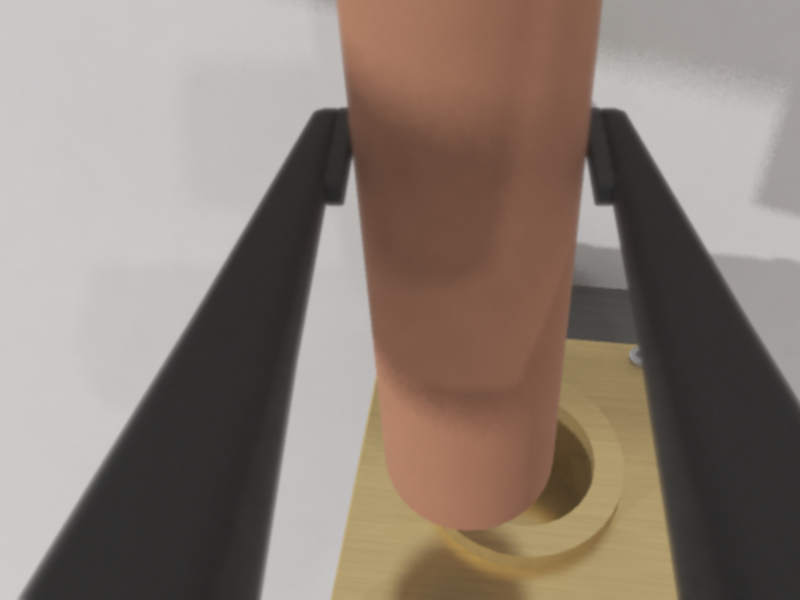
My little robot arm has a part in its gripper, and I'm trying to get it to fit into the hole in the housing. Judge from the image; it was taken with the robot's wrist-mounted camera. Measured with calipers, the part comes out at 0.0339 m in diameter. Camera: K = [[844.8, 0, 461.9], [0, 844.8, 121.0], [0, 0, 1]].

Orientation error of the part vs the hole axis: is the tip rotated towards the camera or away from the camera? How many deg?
1 degree away
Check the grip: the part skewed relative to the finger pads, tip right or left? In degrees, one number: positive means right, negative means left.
0
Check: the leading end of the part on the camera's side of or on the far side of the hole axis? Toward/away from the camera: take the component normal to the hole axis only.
camera's side
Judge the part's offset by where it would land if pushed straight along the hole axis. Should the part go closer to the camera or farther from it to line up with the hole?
Farther
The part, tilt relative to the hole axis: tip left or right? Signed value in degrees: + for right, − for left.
2
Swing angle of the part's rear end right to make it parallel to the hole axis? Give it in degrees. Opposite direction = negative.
2
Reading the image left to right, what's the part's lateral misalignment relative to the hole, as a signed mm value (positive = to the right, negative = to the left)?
-11.6 mm
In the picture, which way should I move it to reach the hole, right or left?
right
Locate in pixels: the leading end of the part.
[469, 447]
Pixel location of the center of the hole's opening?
[521, 455]
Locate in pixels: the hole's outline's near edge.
[517, 525]
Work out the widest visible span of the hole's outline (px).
147
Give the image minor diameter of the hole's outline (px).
129
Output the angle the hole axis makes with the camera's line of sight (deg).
33
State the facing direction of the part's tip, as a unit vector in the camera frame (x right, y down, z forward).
[0.00, 0.80, 0.60]
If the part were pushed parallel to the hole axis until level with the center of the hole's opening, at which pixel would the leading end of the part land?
[465, 522]
